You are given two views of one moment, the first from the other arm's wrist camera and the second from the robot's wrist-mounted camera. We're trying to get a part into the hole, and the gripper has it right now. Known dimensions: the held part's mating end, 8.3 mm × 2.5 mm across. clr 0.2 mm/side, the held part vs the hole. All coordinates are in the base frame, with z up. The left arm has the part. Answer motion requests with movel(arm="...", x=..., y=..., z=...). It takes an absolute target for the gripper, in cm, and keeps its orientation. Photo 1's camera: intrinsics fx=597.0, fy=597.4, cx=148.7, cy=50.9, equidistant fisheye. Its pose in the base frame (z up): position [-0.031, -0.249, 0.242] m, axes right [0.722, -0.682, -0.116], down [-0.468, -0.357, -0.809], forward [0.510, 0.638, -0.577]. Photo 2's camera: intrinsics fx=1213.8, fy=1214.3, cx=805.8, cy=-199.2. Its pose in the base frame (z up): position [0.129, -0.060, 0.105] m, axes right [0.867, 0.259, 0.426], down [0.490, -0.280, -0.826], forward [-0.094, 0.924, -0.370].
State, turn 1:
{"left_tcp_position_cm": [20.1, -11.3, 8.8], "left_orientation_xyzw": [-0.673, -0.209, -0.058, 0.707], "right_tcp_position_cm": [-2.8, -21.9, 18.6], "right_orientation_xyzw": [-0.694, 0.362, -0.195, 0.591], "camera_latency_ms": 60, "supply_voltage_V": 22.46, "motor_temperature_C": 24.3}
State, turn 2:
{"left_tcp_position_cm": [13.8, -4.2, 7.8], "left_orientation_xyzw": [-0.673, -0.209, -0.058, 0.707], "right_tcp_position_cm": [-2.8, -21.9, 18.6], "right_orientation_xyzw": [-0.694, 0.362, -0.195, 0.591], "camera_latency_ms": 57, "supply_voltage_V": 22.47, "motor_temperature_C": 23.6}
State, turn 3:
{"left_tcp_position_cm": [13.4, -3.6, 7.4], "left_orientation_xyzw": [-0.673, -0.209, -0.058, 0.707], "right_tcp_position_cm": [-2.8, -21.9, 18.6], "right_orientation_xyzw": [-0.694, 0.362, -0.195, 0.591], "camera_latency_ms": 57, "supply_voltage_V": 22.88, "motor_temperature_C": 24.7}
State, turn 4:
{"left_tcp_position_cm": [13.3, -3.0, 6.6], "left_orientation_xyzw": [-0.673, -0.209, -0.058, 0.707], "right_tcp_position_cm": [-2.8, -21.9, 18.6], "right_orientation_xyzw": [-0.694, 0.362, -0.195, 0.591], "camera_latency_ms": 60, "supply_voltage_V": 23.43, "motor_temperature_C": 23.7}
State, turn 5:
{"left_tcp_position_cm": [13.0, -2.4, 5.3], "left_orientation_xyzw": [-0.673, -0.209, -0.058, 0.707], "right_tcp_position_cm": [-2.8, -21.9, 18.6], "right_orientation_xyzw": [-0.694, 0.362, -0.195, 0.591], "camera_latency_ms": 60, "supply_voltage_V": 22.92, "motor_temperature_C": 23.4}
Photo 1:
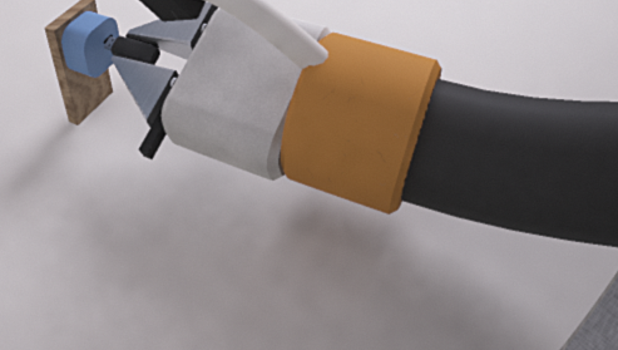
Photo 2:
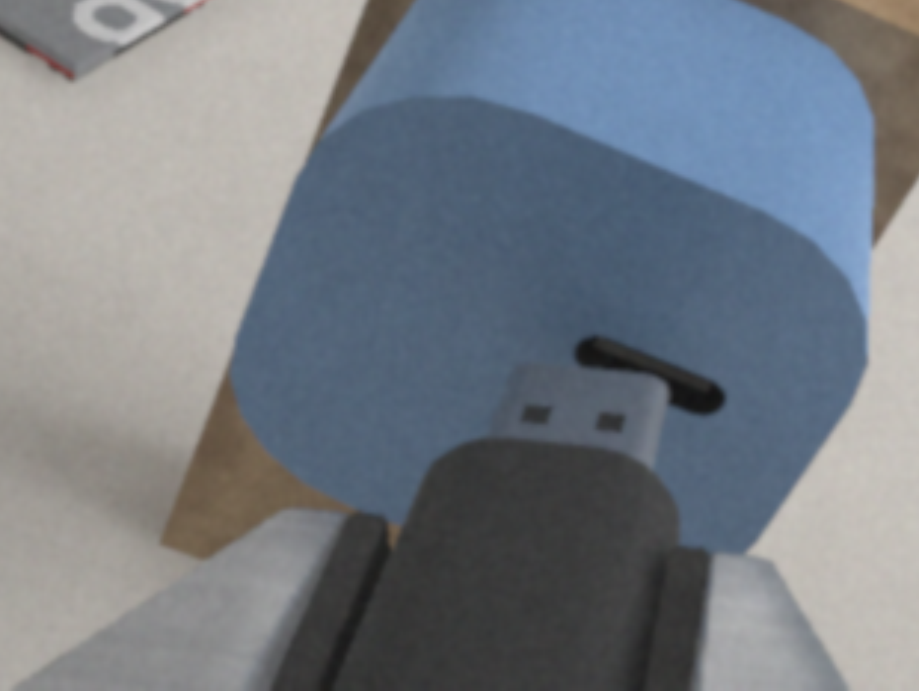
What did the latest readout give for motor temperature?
23.4 C
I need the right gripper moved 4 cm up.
movel(arm="right", x=-2.8, y=-21.9, z=22.6)
